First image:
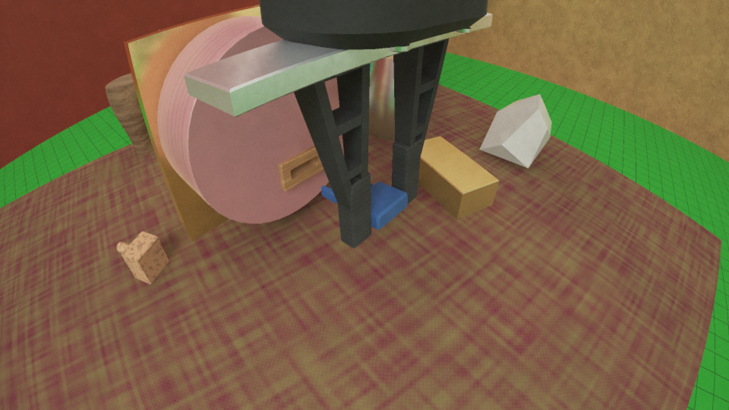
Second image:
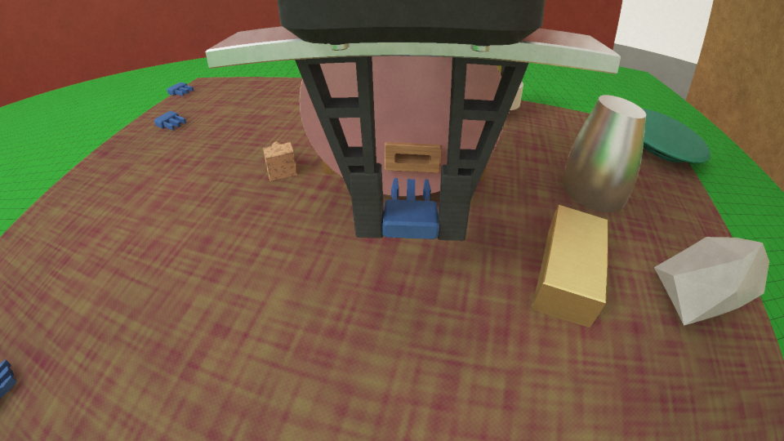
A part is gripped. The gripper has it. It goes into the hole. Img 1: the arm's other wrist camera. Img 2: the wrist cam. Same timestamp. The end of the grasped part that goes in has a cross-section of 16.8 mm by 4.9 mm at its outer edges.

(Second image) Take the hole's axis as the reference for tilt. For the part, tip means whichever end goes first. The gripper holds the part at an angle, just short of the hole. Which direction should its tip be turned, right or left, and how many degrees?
Right, 2 degrees
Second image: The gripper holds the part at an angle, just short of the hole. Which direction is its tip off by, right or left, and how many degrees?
Left, 2 degrees
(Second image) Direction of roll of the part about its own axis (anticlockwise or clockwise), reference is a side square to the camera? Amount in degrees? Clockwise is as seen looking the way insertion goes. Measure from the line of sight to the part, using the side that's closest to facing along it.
2° clockwise
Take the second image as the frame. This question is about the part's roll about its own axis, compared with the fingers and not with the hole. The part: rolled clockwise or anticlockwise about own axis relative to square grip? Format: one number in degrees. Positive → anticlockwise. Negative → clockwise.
-2
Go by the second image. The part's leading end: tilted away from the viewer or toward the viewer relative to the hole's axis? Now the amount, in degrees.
4° away
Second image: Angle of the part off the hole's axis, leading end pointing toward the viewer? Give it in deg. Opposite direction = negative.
-4
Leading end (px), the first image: (333, 183)
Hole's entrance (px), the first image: (304, 167)
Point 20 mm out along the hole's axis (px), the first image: (333, 183)
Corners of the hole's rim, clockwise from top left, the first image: (290, 170), (317, 155), (318, 164), (291, 179)
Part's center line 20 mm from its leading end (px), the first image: (367, 199)
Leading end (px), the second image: (410, 183)
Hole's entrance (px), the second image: (412, 159)
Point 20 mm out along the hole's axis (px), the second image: (410, 183)
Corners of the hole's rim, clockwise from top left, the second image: (394, 153), (430, 155), (430, 164), (394, 162)
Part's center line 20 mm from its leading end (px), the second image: (410, 209)
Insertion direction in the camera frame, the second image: [0.08, -0.66, 0.75]
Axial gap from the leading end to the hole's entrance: 19.9 mm
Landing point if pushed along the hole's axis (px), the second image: (412, 159)
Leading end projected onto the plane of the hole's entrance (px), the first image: (304, 167)
